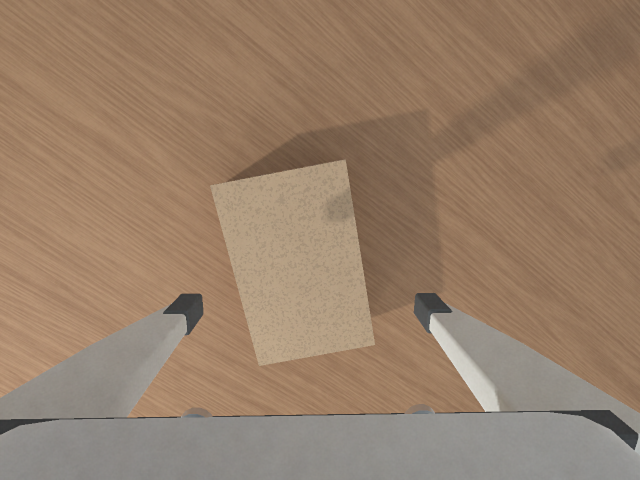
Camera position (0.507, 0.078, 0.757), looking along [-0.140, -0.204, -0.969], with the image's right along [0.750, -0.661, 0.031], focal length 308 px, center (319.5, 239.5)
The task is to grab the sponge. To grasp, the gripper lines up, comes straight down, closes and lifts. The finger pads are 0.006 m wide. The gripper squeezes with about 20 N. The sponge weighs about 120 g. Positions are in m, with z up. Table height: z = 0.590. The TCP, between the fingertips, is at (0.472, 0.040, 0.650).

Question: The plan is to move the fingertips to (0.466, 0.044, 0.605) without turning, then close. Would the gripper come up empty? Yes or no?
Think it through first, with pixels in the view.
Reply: Open fingertips: (218, 265) and (372, 265)
Their height above the table: 0.015 m
Way in: clear.
The fingers overlap it by 0.011 m from their tips.
Width at the pads: 0.063 m
Once gripped, the pads press on it about 10° from head-on.
Weight: about 120 g
Center of mass: (299, 262), 0.001 m horizontally from the middle of where it's gripped
The pads can hold that.
Answer: No

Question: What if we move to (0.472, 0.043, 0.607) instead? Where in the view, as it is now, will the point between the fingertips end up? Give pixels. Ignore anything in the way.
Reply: (305, 262)

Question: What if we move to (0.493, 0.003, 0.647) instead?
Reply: (408, 330)

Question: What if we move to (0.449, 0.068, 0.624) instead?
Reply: (229, 266)
